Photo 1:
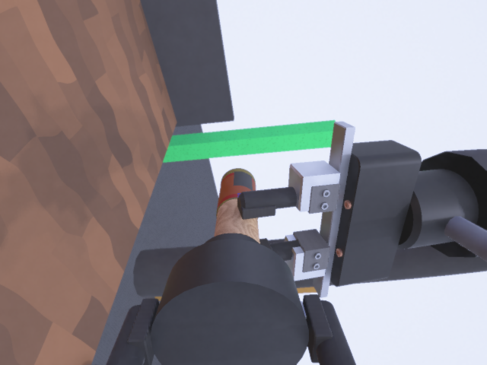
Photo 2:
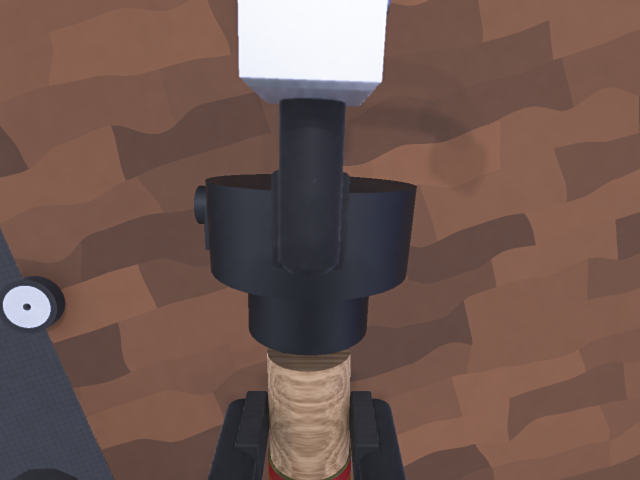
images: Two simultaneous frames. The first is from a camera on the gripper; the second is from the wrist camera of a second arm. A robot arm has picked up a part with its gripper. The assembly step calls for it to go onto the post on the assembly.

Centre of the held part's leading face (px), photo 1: (231, 262)
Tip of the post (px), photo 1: (236, 253)
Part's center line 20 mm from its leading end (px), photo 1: (231, 292)
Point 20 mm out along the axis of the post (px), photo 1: (235, 281)
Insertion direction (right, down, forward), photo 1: [0.00, -0.44, 0.90]
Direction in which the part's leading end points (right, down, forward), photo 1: [-0.03, -0.41, 0.91]
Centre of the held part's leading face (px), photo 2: (307, 325)
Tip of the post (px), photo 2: (309, 348)
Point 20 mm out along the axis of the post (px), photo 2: (308, 286)
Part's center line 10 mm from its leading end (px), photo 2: (308, 294)
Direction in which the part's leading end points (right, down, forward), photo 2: [-0.03, 0.97, 0.23]
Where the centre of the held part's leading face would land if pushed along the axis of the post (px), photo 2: (308, 345)
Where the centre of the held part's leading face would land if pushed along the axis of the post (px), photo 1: (232, 253)
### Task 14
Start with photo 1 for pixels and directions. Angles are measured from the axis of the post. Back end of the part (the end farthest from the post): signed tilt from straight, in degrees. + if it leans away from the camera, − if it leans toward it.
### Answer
-2°
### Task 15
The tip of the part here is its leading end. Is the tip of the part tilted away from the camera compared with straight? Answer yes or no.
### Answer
yes
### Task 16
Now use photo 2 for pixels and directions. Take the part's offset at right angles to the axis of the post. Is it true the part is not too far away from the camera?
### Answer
No
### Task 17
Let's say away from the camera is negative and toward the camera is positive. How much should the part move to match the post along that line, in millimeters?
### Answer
+2 mm
